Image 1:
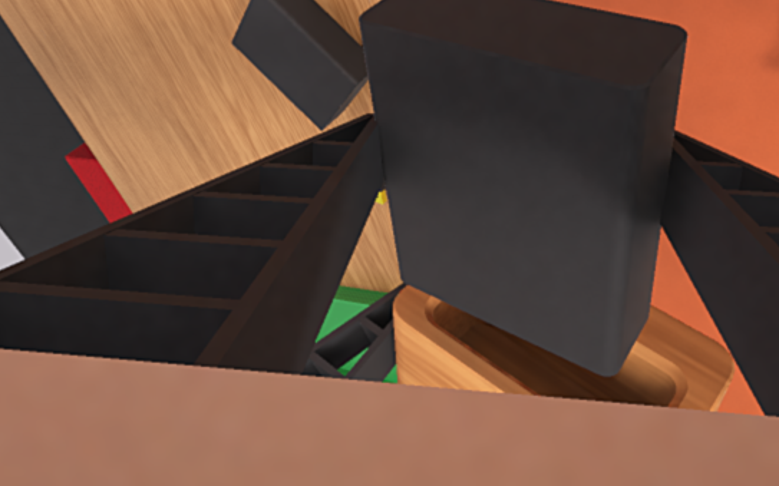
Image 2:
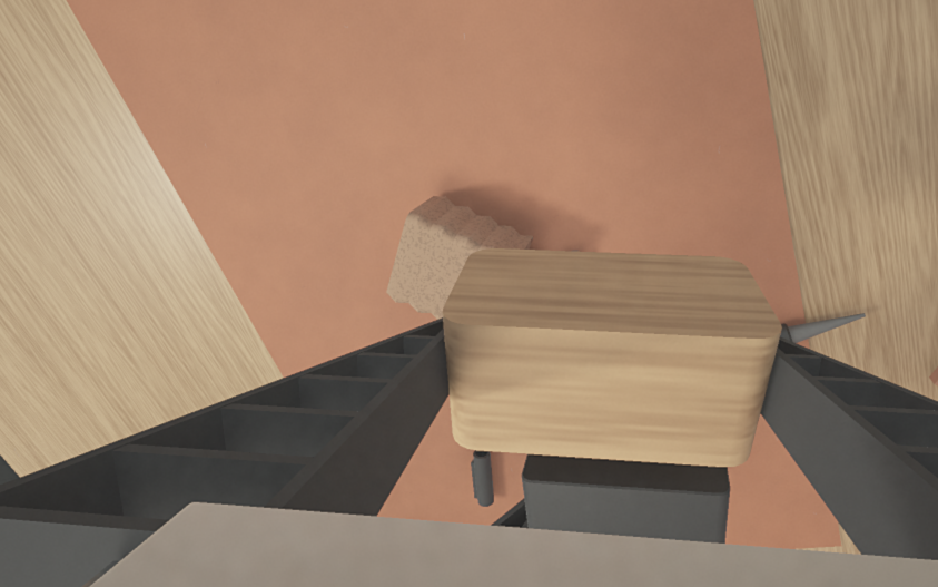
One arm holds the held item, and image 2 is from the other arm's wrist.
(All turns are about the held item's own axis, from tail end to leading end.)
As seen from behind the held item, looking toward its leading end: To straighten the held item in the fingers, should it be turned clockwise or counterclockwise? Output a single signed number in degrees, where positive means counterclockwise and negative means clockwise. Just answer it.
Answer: 29
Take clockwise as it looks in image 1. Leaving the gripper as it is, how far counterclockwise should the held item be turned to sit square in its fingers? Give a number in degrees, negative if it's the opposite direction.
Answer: 29
